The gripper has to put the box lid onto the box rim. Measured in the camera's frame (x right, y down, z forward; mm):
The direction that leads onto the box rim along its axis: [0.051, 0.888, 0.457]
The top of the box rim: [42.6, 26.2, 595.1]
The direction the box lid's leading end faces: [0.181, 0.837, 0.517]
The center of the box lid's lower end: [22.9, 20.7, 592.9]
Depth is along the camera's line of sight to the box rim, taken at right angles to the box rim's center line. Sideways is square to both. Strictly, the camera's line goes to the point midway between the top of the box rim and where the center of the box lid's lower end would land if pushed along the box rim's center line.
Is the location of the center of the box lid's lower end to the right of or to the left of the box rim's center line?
Left

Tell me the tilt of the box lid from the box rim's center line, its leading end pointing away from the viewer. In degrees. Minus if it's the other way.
5

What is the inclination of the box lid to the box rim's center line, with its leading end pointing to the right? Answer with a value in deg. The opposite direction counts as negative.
7
